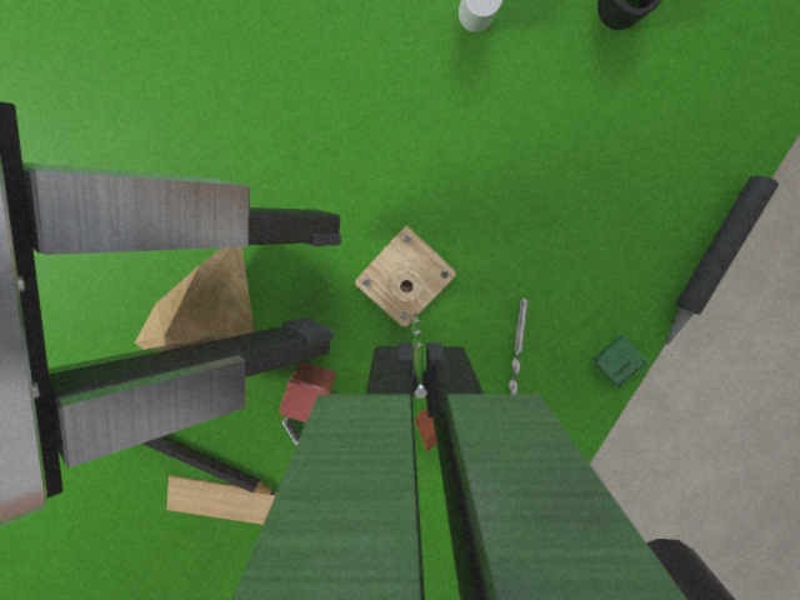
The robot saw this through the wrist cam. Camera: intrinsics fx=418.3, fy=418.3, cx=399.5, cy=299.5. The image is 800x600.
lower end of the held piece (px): (415, 316)
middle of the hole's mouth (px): (406, 286)
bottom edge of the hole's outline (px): (406, 293)
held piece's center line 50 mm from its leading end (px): (418, 363)
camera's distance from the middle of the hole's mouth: 21.5 cm
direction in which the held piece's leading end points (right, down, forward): [0.01, -0.34, 0.94]
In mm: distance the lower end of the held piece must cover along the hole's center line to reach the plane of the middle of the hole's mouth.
Hard to tell when looking along the axis: about 0 to 19 mm. A look from the side would help.
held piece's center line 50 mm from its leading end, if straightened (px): (419, 350)
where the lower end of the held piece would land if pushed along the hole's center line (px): (415, 316)
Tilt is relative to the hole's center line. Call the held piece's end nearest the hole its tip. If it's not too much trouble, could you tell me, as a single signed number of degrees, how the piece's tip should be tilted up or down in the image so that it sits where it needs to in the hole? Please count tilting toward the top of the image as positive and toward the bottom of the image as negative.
-7°
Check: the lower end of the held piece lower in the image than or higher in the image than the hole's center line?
lower
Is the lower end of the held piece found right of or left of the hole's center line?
right
